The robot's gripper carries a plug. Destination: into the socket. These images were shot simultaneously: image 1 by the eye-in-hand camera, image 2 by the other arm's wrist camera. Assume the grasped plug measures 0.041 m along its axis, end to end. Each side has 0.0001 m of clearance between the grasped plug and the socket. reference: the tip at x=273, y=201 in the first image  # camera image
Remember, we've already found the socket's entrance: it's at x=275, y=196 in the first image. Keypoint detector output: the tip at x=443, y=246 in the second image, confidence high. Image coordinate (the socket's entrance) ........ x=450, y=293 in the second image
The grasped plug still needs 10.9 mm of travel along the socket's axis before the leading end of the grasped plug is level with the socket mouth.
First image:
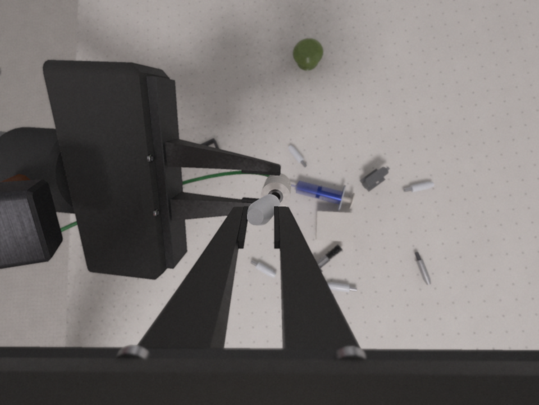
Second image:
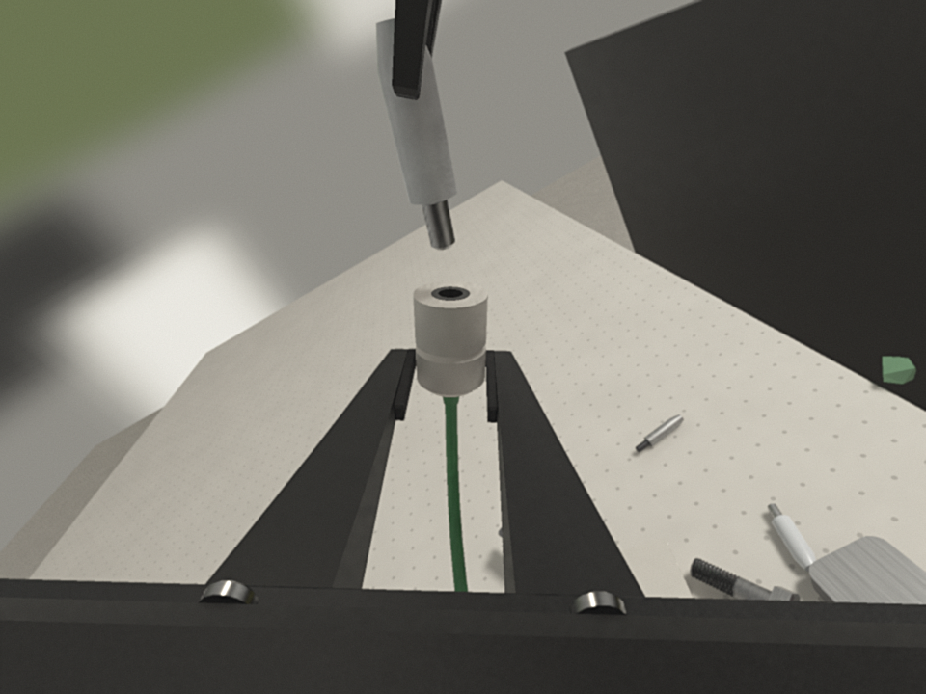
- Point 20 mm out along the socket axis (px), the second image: x=450, y=203
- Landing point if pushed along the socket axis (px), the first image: x=275, y=194

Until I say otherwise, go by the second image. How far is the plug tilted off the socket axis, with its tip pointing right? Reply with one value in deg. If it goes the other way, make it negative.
+11

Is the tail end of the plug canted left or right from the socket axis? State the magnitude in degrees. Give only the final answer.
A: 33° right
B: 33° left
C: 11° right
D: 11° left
D
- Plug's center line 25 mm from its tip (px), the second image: x=417, y=122
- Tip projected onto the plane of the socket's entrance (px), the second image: x=444, y=293
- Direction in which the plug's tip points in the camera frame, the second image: [0.18, 0.82, 0.54]

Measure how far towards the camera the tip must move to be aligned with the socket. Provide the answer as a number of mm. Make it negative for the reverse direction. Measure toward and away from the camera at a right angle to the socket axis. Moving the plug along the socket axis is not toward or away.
0
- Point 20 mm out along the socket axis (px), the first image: x=272, y=209
